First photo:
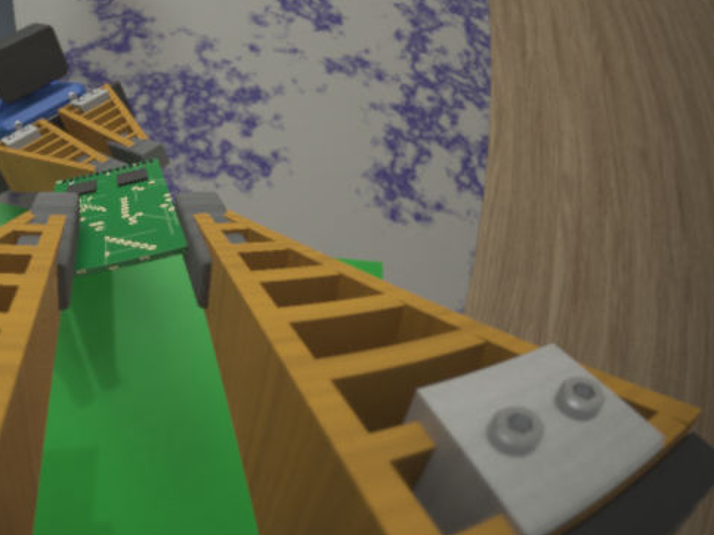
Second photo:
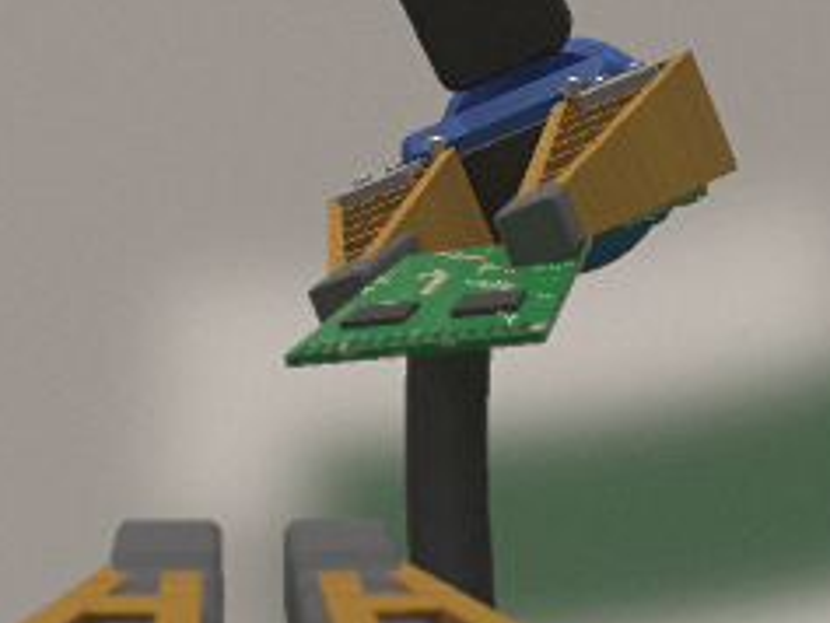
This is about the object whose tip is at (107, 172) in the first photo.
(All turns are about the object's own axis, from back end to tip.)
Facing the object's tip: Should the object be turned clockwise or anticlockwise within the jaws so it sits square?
Anticlockwise
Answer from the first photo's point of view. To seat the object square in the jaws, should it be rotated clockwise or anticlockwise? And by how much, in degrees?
Clockwise, 14 degrees
